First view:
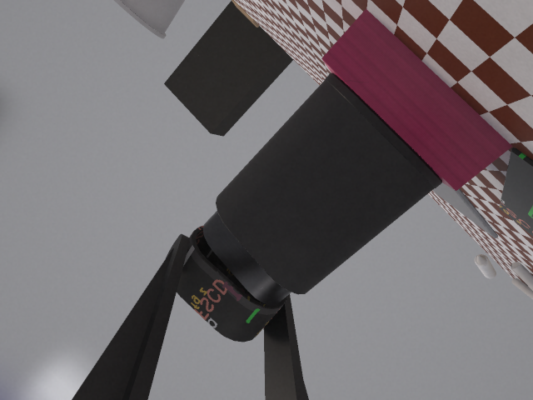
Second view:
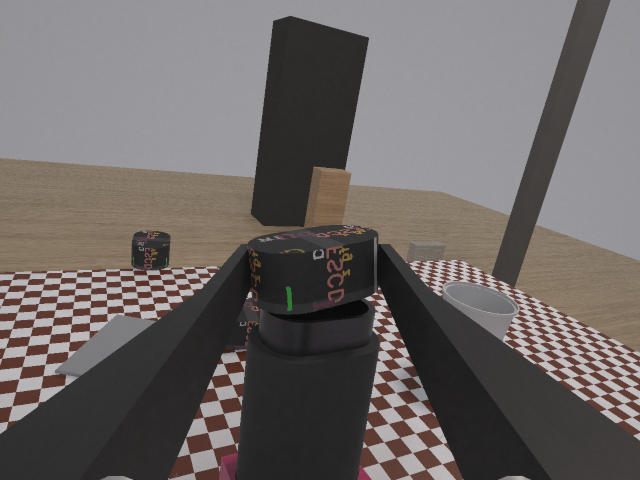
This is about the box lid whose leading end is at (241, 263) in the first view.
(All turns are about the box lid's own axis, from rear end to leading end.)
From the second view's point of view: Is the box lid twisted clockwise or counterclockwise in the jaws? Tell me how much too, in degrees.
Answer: 28.8° counterclockwise
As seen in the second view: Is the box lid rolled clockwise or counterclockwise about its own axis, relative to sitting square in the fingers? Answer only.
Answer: counterclockwise
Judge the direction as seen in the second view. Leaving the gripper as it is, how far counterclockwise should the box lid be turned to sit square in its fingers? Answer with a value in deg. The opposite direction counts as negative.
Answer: -28.8
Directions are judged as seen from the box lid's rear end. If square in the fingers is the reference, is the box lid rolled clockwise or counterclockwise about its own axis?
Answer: counterclockwise
